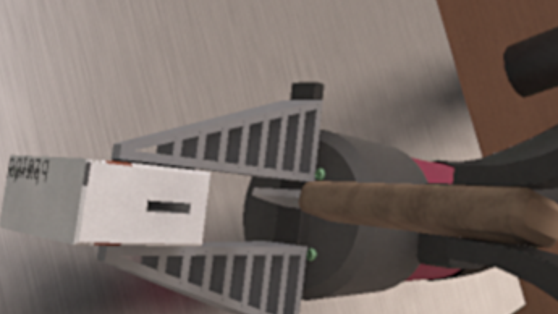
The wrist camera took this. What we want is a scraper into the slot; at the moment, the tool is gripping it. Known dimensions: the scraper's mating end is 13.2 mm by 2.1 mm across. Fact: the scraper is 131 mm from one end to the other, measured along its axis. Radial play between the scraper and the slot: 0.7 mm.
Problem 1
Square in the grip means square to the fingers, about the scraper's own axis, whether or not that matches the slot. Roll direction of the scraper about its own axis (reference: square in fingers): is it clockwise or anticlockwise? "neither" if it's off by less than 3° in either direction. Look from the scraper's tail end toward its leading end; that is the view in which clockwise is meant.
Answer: Clockwise
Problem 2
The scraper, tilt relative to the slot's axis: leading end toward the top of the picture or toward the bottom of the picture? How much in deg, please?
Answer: 0°
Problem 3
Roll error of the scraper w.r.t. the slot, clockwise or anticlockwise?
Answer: Clockwise
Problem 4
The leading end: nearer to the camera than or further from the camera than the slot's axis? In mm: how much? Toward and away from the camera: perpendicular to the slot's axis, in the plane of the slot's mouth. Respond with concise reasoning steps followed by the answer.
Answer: Leading end at (260, 196), slot at (169, 207)
Gap along the axis ≈ 2.2 mm
Pushed straight in, it lands at (256, 196)
Its miss has a component of 84.6 px further from the camera
Scale that way ≈ 2.63 px/mm
Offset = 84.6 / 2.63 = 32.2 mm
Final answer: Further, 32.2 mm
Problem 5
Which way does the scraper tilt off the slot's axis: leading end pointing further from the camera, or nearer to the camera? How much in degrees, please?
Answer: Further, 13°
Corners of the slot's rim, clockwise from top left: (147, 200), (191, 203), (189, 214), (145, 211)
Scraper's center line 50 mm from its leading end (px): (332, 202)
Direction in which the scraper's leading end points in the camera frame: [-0.63, 0.03, 0.77]
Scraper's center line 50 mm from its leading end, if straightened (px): (363, 206)
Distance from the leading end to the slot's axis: 32.8 mm
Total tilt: 13°
